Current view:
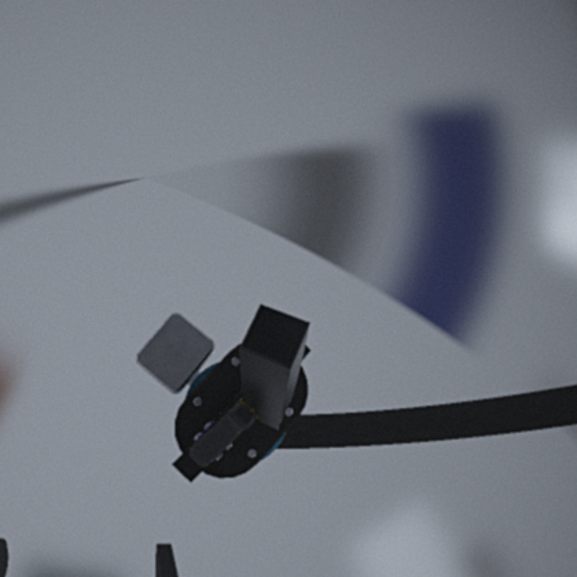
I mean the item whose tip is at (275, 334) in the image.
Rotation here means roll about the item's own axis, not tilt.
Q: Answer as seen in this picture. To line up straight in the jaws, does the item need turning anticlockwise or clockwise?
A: Clockwise
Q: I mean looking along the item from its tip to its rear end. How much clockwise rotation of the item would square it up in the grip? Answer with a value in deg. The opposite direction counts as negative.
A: 16.7
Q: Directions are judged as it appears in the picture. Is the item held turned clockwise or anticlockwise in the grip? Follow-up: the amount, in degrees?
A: 16.7 deg anticlockwise
